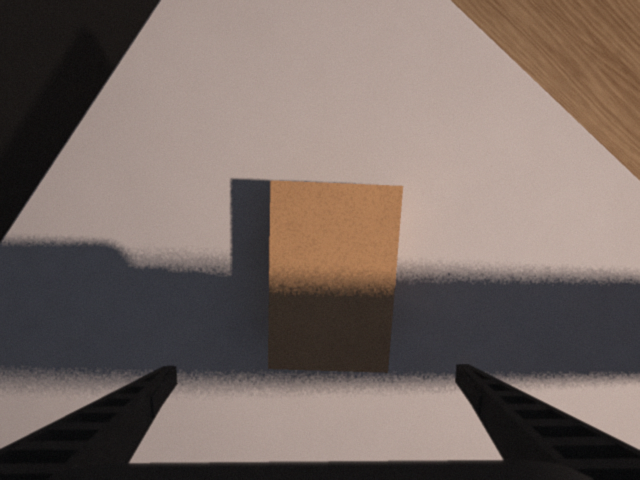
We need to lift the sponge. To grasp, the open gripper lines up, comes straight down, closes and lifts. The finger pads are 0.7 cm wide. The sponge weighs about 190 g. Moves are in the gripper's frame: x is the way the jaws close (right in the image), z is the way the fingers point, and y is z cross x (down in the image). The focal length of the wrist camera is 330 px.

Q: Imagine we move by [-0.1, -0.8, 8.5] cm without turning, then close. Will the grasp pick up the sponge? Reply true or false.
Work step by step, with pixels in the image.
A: Open fingertips: [234, 281] and [396, 281]
Their height above the table: 1.9 cm
Way in: clear.
The fingers overlap it by 1.2 cm from their tips.
Width at the pads: 7.1 cm
Once gripped, the pads press on it head-on.
Weight: about 190 g
Center of mass: [331, 274], 0.4 cm horizontally from the middle of where it's gripped
The pads can hold that.
Answer: true

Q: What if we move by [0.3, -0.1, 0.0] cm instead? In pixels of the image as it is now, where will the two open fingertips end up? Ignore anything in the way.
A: [186, 372] and [464, 370]

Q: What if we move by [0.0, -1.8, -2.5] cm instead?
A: [133, 364] and [498, 362]

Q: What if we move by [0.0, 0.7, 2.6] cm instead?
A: [203, 355] and [429, 354]

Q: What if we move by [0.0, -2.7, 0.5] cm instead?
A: [177, 296] and [455, 295]

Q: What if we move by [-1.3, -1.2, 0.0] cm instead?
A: [135, 341] and [418, 340]
